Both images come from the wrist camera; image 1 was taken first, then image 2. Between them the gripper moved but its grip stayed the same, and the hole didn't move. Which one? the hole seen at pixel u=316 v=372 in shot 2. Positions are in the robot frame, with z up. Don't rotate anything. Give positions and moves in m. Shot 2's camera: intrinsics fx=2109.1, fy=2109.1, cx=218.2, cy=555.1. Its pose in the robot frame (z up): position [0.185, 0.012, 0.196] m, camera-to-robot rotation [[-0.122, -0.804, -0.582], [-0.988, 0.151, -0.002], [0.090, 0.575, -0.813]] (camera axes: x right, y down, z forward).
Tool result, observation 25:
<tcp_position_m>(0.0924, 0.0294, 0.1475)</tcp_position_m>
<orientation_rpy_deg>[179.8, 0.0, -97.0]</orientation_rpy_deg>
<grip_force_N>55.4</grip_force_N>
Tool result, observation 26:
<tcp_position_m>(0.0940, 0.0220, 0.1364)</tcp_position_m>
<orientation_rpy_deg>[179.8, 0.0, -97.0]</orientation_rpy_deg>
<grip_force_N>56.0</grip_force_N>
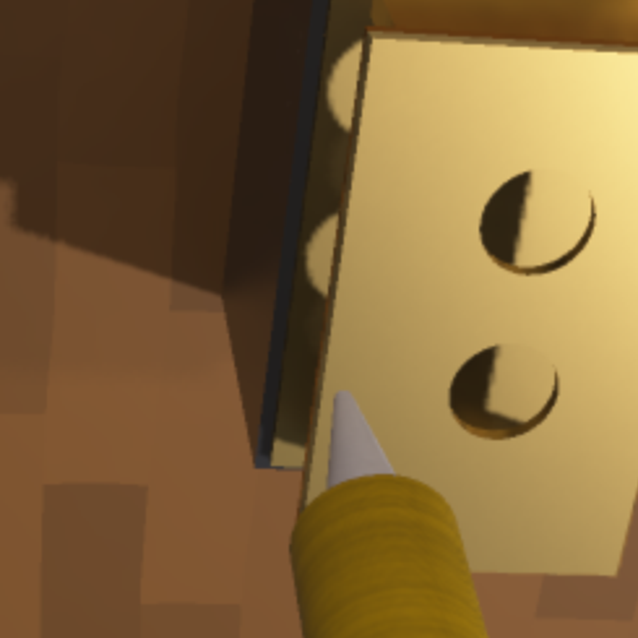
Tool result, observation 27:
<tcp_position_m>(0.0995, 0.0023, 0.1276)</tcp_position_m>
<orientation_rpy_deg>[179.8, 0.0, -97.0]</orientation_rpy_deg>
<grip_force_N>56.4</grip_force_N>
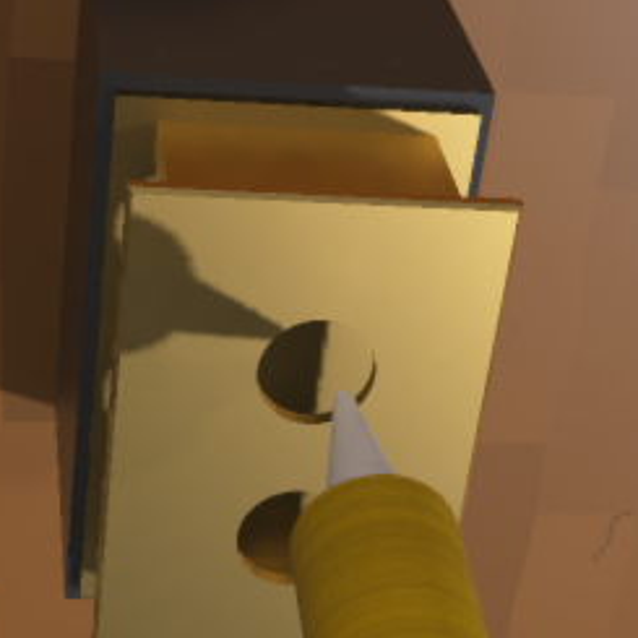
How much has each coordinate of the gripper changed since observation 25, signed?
(0.0071, -0.0271, -0.0199)
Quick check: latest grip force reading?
56.4 N
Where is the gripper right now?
(0.0995, 0.0023, 0.1276)
